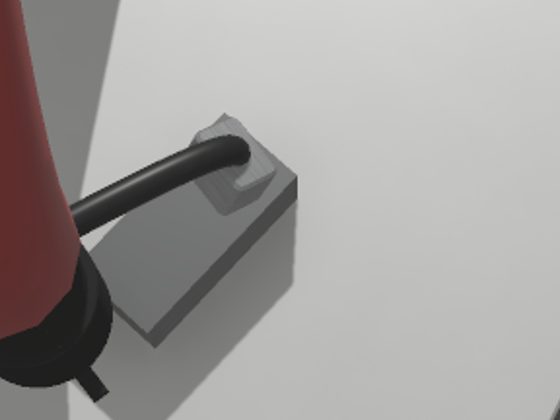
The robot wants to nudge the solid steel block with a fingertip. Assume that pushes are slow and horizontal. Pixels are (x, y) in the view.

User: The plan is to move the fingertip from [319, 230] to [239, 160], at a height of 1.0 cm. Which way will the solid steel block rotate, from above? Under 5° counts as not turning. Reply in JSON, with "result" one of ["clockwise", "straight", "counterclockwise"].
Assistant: {"result": "counterclockwise"}
